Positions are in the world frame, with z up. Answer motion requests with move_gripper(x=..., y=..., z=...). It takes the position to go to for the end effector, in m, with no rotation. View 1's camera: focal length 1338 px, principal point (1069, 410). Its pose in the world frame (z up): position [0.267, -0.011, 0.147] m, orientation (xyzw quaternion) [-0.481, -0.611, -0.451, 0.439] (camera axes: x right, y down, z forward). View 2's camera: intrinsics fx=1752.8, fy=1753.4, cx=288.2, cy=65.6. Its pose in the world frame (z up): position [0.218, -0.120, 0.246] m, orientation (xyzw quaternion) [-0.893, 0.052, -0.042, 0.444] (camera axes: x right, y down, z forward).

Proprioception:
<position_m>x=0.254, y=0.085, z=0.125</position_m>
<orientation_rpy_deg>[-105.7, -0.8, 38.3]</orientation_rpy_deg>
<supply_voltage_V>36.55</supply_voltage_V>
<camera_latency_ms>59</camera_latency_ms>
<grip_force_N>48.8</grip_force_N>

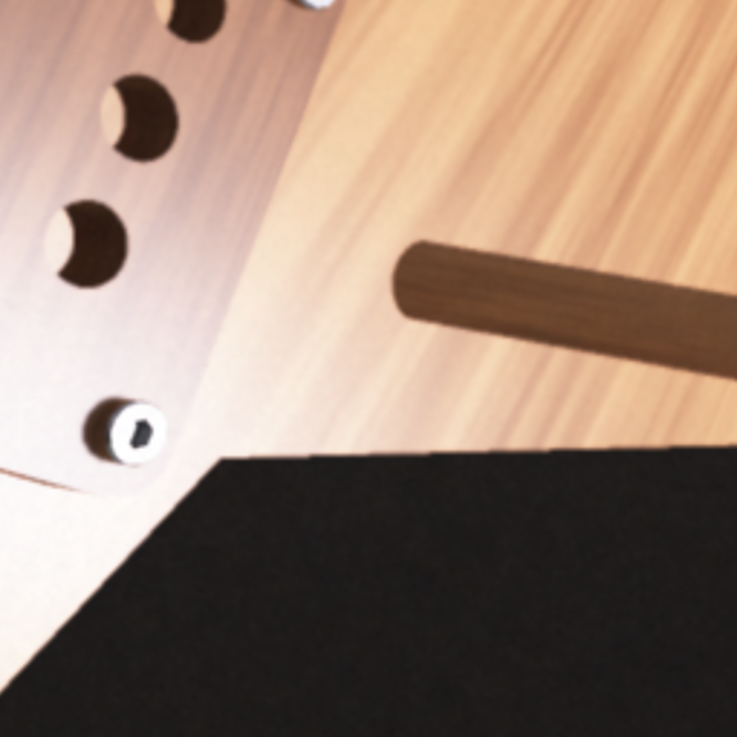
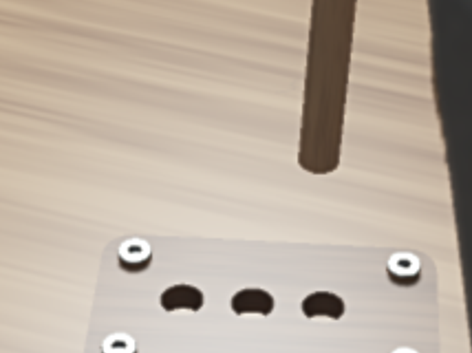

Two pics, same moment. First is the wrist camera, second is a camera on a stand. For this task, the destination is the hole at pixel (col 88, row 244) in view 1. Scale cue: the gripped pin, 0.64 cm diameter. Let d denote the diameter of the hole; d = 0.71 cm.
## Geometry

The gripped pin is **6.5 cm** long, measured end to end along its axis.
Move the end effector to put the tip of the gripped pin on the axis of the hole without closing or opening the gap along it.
move_gripper(x=0.255, y=0.080, z=0.125)
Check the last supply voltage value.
36.55 V
